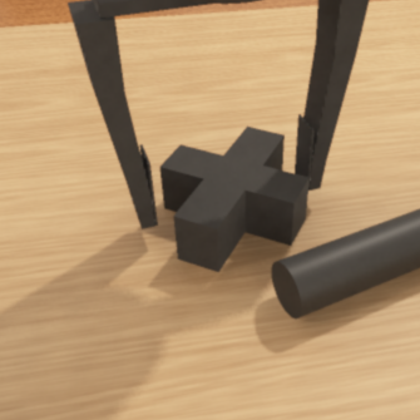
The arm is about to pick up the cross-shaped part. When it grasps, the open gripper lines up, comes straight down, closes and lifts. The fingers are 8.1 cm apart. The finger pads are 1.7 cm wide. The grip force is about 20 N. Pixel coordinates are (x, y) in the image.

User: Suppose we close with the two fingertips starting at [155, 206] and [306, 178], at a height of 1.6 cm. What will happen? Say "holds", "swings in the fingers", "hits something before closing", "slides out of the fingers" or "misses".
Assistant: holds
